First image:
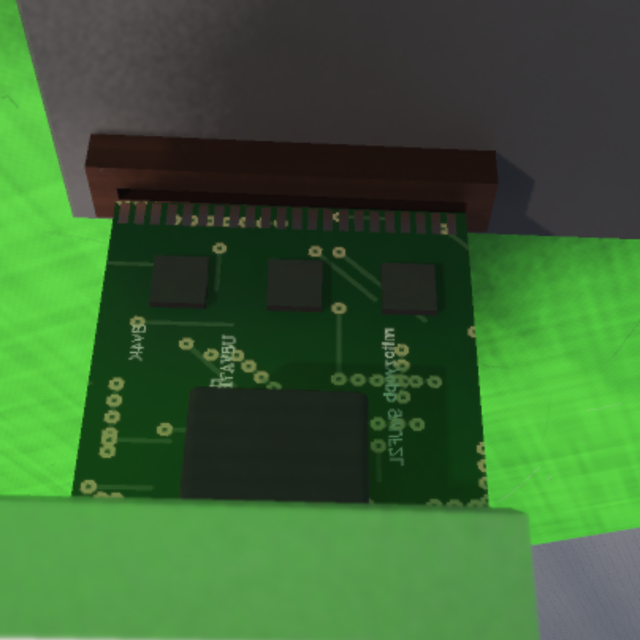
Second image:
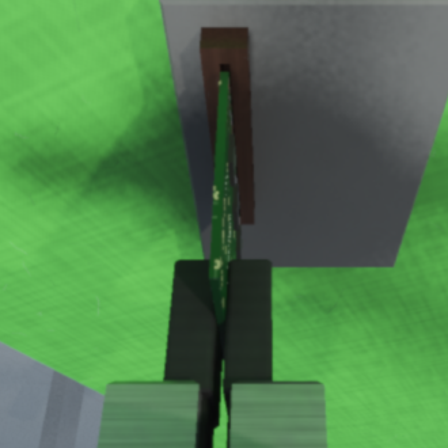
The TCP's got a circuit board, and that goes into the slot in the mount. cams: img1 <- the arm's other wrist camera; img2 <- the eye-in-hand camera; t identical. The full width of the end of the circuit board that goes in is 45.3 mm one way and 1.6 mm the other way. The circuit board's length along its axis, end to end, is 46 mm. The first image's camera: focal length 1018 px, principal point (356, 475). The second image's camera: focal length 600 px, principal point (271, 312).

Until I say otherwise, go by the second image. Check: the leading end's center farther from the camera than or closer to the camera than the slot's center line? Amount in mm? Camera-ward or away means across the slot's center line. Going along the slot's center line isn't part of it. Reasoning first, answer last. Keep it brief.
The second image: leading end at (231, 156), slot at (231, 151)
The first image: leading end at (292, 210), slot at (293, 201)
Let g be the gap along the axis, d the offset away from the second image's camera, and s the offset to the right in the second image
s ≈ 0.0 mm
In the second image it looks 1.1 mm out along the axis: 0.72 g + 0.7 d = 1.1
In the first image it looks -0.1 mm across the axis (right is positive): 1.0 d + 0.06 s = -0.1
Solving: g = 1.6 mm, d = -0.1 mm
=> 0.1 mm closer
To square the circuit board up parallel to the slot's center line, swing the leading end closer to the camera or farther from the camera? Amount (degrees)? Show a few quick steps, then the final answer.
If it were straight, the circuit board would be seen about 46° from end-on
It's seen about 46° from end-on
Its tail end leans 46 - 46 = 0°
=> 0 deg
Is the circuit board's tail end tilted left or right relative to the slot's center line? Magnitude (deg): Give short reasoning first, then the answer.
Leading end at (231, 156)
30 mm back along its center line: (227, 270)
If it were straight, that would be at (226, 270)
The difference has a component of 0.8 px right
At about 5.09 px/mm, that's 0.8 / 5.09 = 0.2 mm
Its tail end leans asin(0.2 / 30) = 0° that way
=> 0 deg
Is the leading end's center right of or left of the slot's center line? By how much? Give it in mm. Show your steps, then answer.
Leading end at (231, 156), slot at (231, 151)
Gap along the axis ≈ 1.7 mm
Pushed straight in, it lands at (231, 151)
Its miss has a component of 0.0 px left
Scale that way ≈ 4.5 px/mm
Offset = 0.0 / 4.5 = 0.0 mm
=> 0.0 mm
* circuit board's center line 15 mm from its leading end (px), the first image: (289, 300)
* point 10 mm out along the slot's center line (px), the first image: (291, 259)
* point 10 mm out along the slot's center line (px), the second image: (230, 185)
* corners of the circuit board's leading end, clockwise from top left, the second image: (220, 72), (228, 72), (239, 219), (233, 219)
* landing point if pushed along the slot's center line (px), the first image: (292, 200)
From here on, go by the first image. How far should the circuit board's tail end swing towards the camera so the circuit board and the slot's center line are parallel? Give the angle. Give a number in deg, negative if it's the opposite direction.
0
